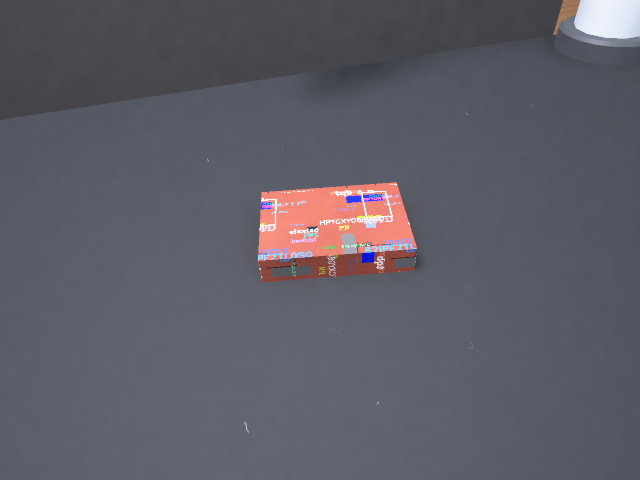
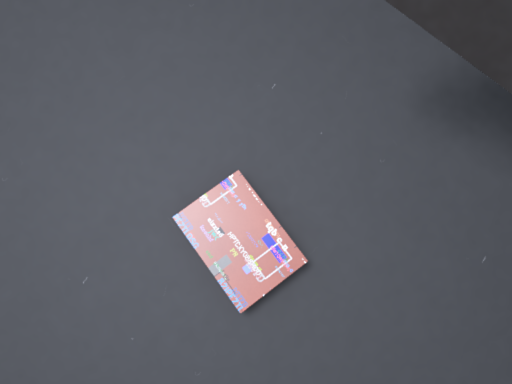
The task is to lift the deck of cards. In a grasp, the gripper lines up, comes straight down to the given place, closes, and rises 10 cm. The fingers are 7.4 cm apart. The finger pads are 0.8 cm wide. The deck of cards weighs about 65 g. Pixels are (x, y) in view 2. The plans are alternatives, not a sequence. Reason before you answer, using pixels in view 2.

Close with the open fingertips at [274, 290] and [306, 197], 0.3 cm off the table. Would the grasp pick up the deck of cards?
Way in: a finger hits the deck of cards at [270, 290].
Answer: No

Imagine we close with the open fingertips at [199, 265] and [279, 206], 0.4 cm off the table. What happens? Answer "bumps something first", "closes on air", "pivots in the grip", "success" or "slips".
Way in: clear.
The fingers overlap it by 1.3 cm from their tips.
Width at the pads: 5.8 cm
Once gripped, the pads press on it head-on.
Weight: about 65 g
Center of mass: [239, 239], 0.3 cm horizontally from the middle of where it's gripped
The pads can hold that.
Answer: success
